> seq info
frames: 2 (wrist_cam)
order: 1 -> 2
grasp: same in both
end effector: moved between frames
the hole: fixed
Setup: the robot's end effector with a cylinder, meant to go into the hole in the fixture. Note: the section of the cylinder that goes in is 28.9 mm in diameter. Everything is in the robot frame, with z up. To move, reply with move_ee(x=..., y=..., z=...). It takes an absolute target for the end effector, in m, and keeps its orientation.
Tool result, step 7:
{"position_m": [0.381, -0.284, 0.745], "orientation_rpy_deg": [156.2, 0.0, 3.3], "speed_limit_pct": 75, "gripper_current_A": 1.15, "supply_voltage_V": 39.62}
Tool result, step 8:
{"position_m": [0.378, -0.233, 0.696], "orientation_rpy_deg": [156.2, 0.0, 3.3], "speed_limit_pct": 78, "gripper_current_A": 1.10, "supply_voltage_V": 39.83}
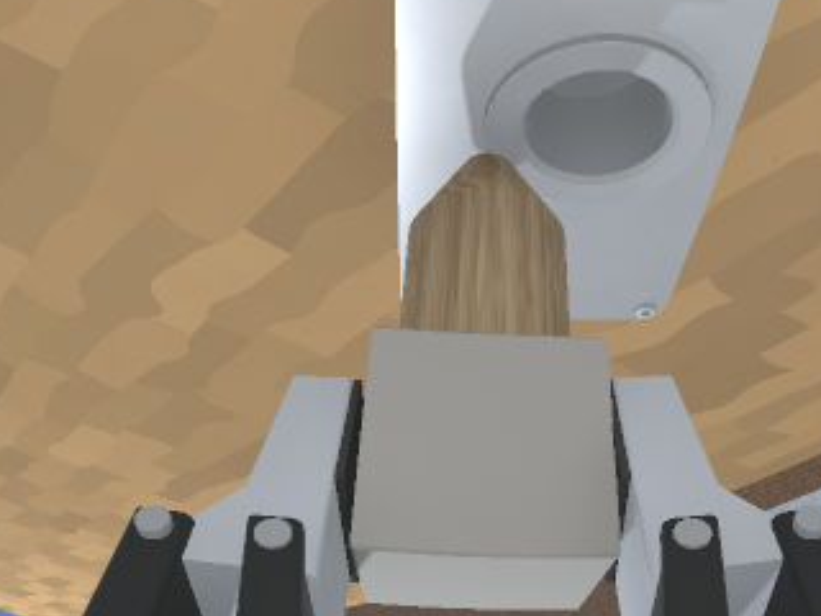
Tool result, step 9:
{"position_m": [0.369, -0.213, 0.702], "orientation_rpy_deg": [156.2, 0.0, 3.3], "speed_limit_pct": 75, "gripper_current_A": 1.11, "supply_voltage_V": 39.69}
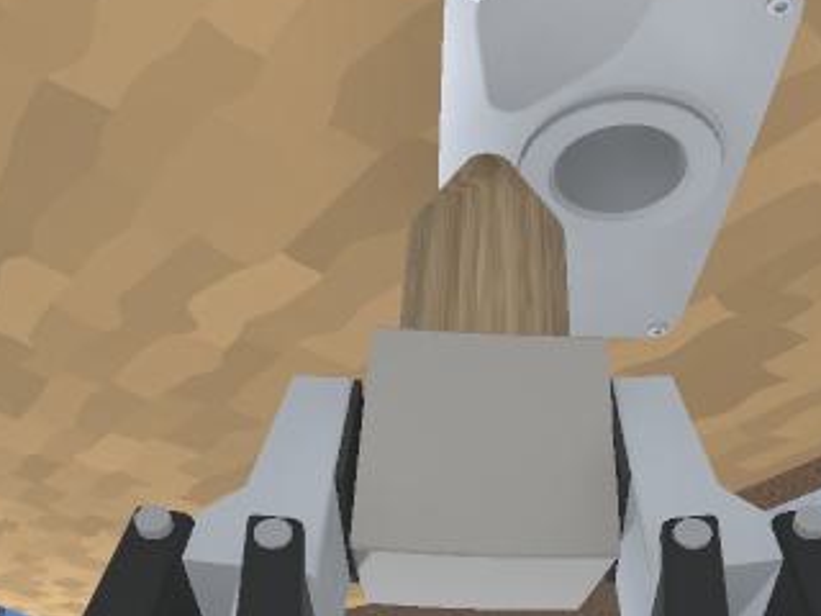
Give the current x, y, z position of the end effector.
[0.369, -0.213, 0.702]
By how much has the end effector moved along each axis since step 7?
[-0.012, 0.071, -0.043]
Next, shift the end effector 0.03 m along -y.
move_ee(x=0.369, y=-0.243, z=0.702)
